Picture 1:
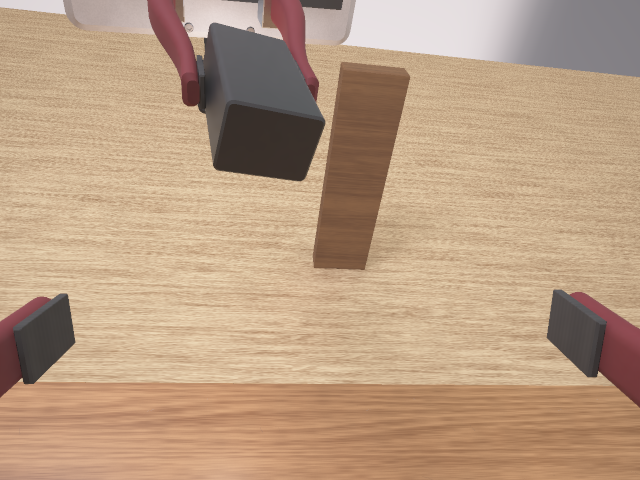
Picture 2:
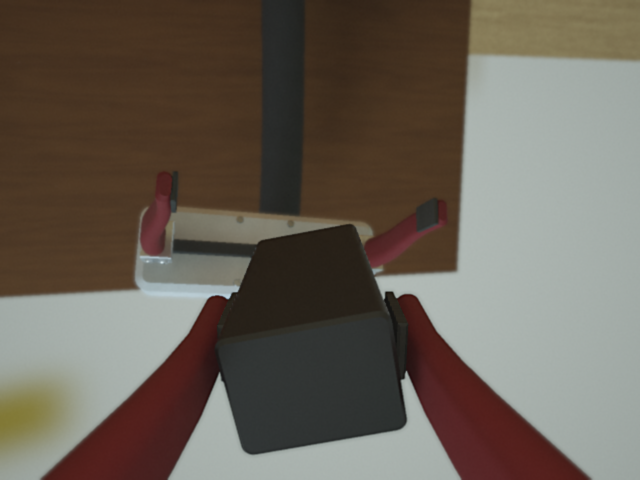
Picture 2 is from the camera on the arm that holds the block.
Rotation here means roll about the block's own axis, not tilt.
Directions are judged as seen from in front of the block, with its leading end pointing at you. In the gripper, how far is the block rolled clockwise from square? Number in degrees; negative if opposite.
11

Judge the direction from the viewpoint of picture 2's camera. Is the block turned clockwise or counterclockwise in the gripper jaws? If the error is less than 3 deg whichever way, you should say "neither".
Counterclockwise

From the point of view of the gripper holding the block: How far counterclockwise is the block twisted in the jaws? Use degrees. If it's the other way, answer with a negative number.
11

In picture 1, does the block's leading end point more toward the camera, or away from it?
Toward
